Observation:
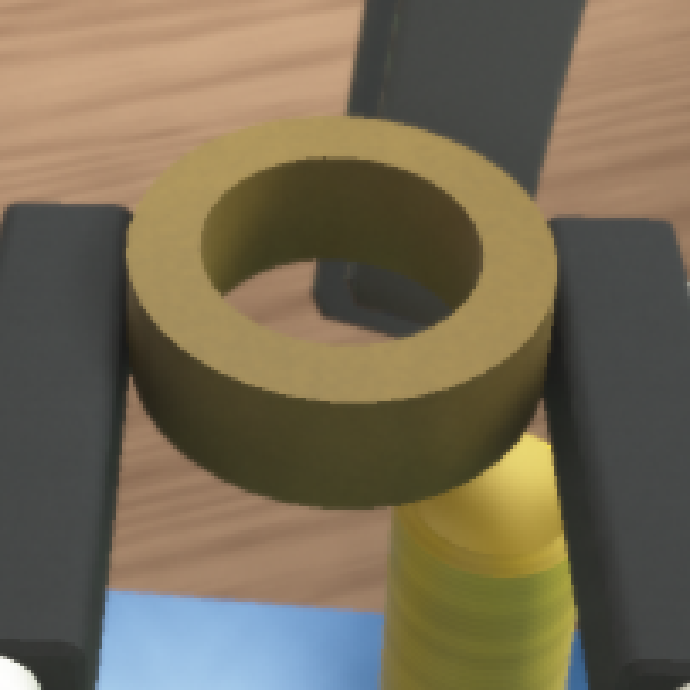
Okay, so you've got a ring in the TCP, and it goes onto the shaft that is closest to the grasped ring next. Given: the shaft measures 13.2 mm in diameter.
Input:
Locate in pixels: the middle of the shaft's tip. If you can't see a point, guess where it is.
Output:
(492, 487)
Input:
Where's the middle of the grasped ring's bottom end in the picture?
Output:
(335, 351)
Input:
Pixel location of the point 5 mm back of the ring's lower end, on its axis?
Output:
(338, 292)
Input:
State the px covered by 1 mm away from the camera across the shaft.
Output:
11.4
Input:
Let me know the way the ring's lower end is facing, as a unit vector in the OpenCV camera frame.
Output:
[-0.01, 0.87, 0.50]
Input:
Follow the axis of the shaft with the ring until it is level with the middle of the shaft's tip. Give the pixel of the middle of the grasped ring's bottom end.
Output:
(329, 479)
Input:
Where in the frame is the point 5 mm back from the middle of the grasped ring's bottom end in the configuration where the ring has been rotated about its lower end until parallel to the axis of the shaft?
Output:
(338, 292)
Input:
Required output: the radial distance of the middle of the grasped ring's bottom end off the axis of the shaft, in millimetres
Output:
10.9
